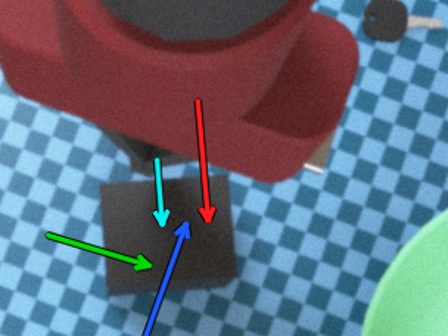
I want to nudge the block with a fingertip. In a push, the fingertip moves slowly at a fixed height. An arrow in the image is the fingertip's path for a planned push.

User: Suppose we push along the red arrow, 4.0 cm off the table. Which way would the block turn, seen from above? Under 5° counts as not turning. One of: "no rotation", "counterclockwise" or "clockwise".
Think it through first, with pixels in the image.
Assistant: The push goes from (197, 100) to (208, 220).
In the image, it goes mostly down.
The center of mass is at (165, 237). Projected to the push's height, it's at (167, 231).
The push's line passes right of the center of mass.
Pushing down, right of the center of mass, turns it clockwise.
Answer: clockwise
